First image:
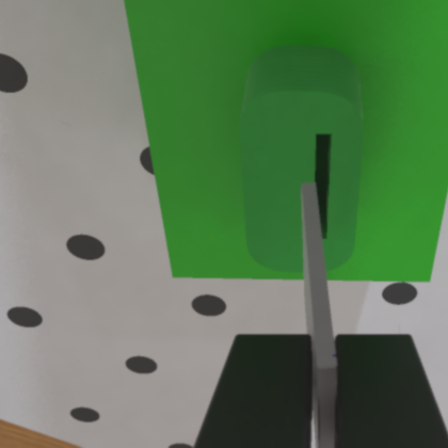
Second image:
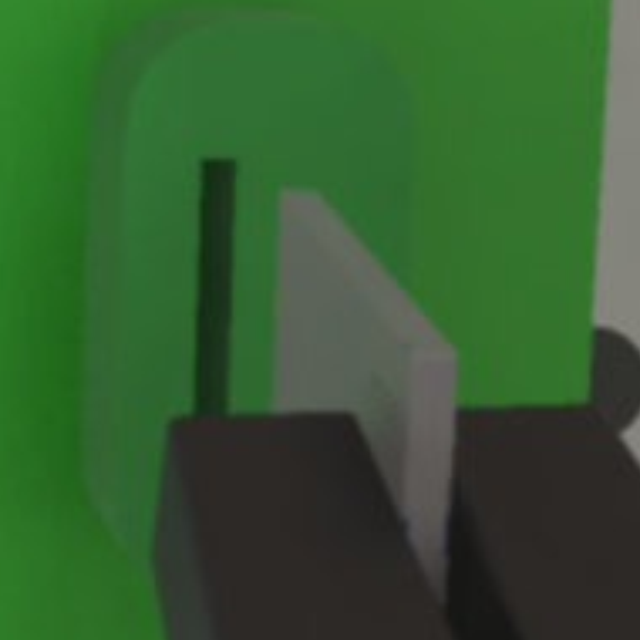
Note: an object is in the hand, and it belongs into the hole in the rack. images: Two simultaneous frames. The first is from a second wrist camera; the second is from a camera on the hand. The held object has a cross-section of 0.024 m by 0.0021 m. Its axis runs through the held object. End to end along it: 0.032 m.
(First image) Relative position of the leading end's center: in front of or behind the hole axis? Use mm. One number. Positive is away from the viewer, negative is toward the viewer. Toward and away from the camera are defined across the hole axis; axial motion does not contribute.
+0.1

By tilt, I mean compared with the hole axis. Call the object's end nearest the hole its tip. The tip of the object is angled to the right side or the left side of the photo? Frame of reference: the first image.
It is angled to the left side.

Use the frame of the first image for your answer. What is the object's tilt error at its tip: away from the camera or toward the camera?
The tip is off by 5° away from the camera.

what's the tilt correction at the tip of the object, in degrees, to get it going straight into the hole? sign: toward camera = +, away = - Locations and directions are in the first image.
+5°

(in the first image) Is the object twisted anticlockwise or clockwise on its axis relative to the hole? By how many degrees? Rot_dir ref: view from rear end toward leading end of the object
2° anticlockwise
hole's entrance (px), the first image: (321, 189)
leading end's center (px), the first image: (309, 243)
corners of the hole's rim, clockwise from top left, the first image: (315, 133), (331, 133), (326, 239), (313, 238)
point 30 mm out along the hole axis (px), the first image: (321, 342)
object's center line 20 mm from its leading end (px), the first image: (319, 348)
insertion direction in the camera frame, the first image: [0.00, -0.60, 0.80]
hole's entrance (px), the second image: (213, 330)
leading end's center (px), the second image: (290, 371)
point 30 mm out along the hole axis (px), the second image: (349, 452)
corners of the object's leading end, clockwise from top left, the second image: (279, 189), (313, 189), (301, 545), (268, 545)
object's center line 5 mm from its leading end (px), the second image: (307, 398)
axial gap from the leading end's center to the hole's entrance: 12.2 mm
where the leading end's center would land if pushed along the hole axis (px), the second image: (240, 328)
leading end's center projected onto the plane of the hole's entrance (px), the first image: (310, 190)

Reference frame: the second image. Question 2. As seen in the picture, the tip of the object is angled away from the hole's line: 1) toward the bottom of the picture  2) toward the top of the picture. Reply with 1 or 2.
2

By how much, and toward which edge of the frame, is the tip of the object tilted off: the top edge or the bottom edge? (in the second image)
5° toward the top edge
